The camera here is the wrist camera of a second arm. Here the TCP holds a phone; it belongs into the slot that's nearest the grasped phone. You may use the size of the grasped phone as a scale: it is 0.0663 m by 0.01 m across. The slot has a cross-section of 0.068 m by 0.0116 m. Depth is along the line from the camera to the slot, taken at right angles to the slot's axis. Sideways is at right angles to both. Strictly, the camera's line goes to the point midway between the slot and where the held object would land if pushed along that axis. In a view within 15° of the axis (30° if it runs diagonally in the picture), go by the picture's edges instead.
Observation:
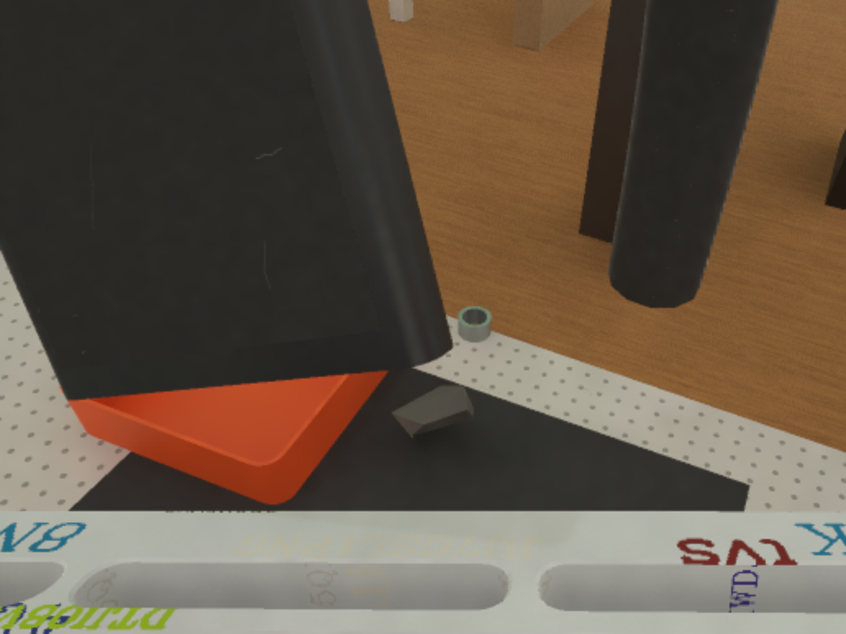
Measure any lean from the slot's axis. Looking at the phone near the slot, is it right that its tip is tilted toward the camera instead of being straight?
Yes
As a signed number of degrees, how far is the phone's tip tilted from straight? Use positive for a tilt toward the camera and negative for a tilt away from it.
+6.5°
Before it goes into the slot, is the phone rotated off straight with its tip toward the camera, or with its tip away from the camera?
It's rotated with its tip toward the camera.
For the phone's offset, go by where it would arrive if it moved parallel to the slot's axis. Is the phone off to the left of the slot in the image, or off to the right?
It's off to the left.
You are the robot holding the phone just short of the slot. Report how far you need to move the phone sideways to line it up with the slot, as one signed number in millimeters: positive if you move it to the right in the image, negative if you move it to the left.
+1.8 mm
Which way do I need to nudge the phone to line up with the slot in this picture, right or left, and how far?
Right, 1.8 mm
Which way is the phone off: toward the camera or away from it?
Away from the camera, 2.4 mm.
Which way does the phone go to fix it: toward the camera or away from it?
Toward the camera, 2.4 mm.
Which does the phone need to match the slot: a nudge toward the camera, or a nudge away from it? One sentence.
It needs a nudge toward the camera.
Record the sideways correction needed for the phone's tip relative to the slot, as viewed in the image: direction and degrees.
Left, 8.5°
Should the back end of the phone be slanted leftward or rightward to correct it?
It should be slanted rightward.
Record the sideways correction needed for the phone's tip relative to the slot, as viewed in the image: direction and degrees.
Left, 8.5°
